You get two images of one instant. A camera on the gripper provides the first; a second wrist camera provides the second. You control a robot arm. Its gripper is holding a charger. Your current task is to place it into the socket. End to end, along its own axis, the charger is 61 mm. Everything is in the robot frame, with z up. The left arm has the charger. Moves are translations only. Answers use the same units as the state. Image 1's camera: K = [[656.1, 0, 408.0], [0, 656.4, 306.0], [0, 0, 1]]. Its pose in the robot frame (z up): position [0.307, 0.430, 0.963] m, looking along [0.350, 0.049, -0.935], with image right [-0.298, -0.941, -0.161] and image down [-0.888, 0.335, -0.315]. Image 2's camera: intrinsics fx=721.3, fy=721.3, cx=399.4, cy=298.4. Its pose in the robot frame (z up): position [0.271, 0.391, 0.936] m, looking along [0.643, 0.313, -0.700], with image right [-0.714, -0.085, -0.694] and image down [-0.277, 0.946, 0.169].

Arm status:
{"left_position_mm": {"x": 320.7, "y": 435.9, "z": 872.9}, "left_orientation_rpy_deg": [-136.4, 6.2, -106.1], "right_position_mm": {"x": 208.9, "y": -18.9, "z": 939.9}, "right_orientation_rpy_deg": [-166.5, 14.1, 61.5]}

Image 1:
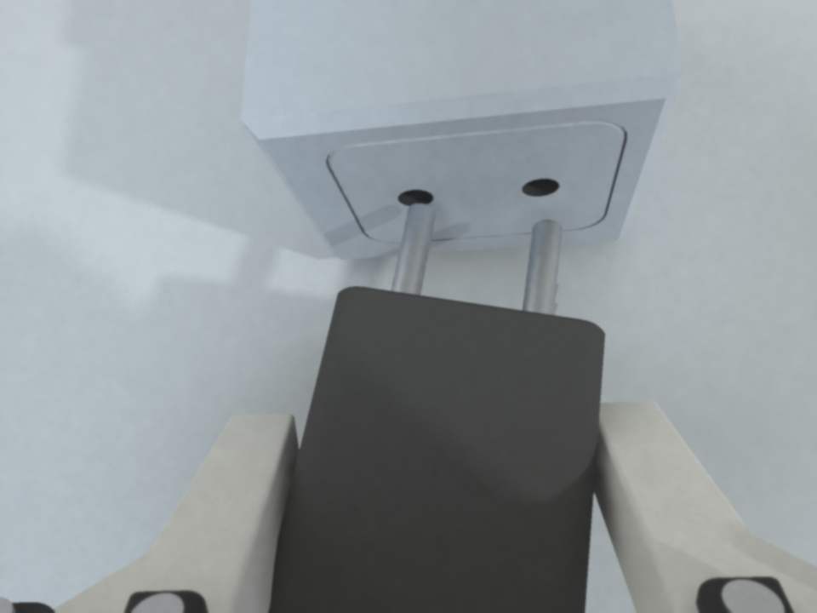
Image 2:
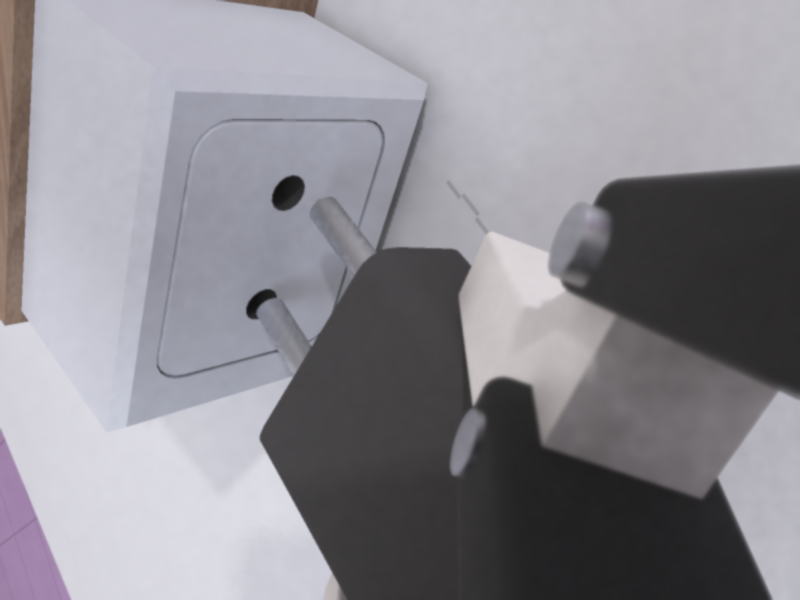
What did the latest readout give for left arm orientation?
[-136.4, 6.2, -106.1]
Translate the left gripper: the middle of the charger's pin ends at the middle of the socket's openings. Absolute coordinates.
{"x": 324.6, "y": 435.6, "z": 873.4}
